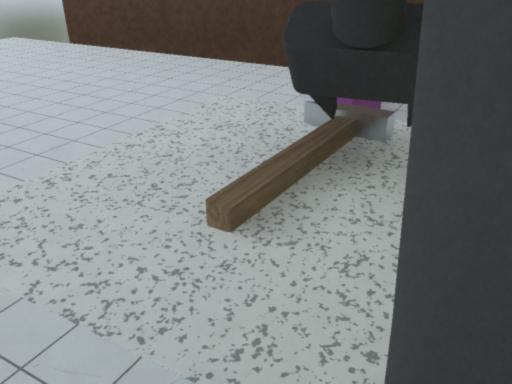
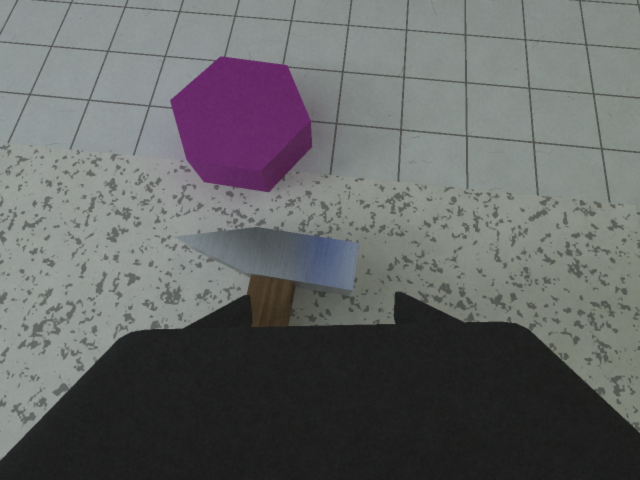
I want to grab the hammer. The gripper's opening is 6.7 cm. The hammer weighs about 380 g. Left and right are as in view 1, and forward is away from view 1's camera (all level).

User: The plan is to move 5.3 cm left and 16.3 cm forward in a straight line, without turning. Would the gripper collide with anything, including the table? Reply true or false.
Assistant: true
